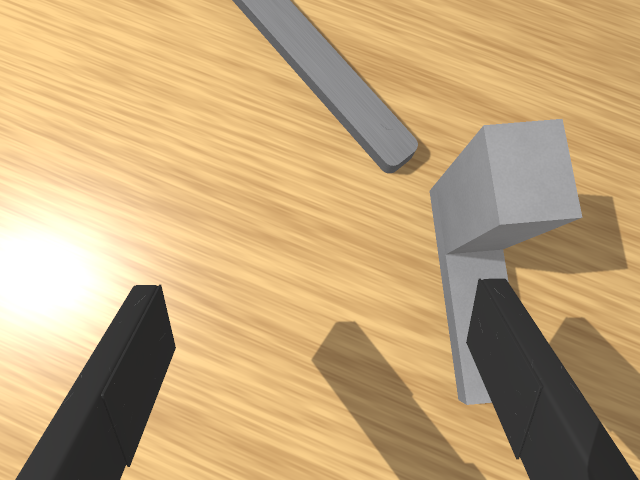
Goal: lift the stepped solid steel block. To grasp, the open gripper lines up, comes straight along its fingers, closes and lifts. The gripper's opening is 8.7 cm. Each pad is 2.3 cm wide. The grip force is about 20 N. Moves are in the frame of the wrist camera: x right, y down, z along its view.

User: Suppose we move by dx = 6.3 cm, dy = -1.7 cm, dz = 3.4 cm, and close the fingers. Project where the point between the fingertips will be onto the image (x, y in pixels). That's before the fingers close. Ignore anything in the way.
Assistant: [492, 253]

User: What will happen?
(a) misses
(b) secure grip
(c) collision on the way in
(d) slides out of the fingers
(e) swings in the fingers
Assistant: b

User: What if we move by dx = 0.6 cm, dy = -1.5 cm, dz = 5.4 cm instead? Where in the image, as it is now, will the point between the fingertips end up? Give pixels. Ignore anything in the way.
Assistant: [335, 255]

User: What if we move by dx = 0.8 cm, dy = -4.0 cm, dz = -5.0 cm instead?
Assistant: [364, 131]

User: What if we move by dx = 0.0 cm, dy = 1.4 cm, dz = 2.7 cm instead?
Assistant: [320, 341]
